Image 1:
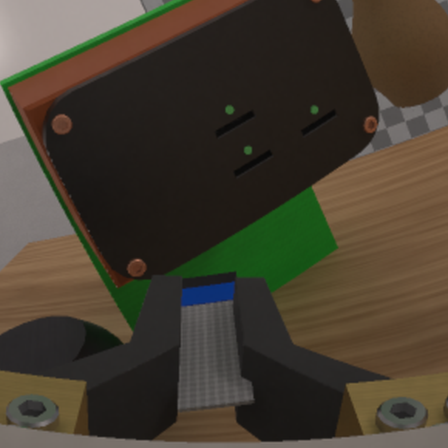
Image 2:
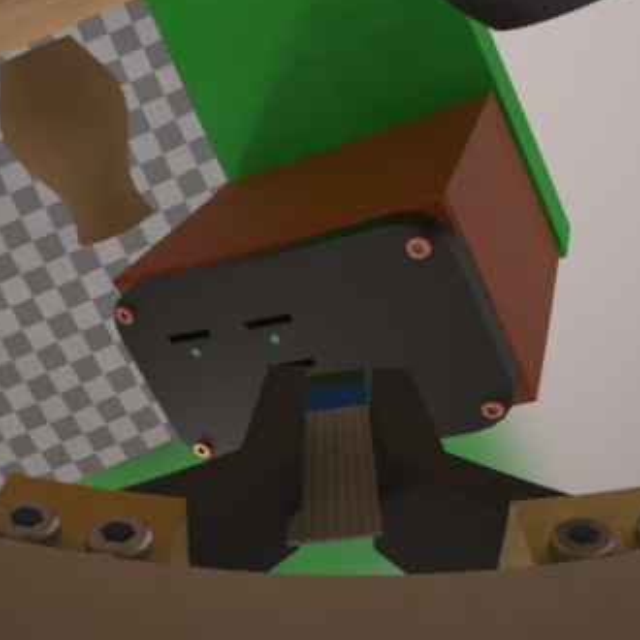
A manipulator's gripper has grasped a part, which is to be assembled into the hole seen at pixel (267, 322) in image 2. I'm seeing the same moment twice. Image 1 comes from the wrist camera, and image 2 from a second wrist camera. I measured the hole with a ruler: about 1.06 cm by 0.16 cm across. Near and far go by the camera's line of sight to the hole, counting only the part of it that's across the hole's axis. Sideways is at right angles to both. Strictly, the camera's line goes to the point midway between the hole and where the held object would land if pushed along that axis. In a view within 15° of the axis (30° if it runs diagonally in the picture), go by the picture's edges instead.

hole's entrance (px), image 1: [253, 163]
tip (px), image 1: [209, 277]
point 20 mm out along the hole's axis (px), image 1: [294, 179]
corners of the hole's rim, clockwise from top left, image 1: [234, 171], [270, 150], [273, 155], [236, 177]
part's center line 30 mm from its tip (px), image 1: [214, 373]
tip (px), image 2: [329, 376]
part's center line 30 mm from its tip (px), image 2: [333, 497]
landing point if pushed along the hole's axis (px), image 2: [384, 278]
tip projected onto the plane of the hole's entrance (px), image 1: [160, 233]
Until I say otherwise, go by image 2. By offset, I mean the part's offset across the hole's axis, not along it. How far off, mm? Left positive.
-14.0 mm
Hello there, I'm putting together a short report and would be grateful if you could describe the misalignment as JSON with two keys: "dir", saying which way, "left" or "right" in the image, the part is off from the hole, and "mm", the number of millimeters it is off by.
{"dir": "right", "mm": 14.0}
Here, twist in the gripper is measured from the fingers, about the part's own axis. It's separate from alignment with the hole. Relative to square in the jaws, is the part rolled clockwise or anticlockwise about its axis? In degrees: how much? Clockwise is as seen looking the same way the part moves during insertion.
anticlockwise, 11°
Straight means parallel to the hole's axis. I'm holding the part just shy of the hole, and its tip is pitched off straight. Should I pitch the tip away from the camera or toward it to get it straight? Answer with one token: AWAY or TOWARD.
TOWARD
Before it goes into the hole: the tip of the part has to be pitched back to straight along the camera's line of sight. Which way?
Toward the lens
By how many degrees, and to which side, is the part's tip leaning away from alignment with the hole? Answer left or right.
13 degrees, left
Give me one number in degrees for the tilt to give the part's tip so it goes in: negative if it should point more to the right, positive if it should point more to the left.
-13°
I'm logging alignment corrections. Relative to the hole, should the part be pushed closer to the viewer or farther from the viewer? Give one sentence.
It should be pushed farther from the viewer.
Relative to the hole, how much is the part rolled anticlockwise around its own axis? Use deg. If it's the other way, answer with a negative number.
-16
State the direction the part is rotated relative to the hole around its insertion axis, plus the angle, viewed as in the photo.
clockwise, 16°
